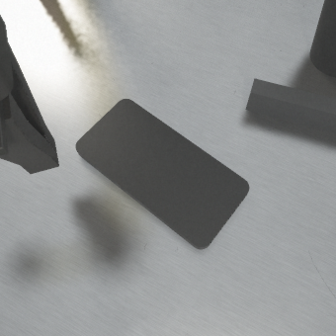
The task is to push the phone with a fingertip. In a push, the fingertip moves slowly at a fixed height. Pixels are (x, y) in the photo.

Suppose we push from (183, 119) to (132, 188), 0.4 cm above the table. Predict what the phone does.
It slides, and turns counterclockwise by about 35° (seen from above).
